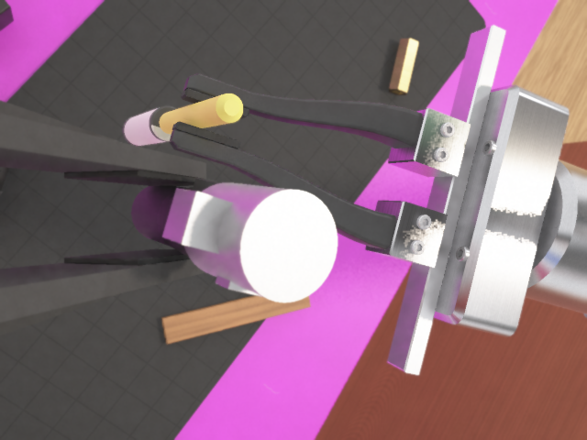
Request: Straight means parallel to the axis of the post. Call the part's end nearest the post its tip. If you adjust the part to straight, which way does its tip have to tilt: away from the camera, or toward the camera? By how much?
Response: Away from the camera, 6 degrees
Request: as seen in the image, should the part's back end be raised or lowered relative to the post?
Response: it should be raised.
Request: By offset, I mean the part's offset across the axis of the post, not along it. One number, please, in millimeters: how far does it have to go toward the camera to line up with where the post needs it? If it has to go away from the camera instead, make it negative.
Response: -19.6 mm
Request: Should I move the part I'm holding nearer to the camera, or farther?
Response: I should move it farther.
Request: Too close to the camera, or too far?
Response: Too close.
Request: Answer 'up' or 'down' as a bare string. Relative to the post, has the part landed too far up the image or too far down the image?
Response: down
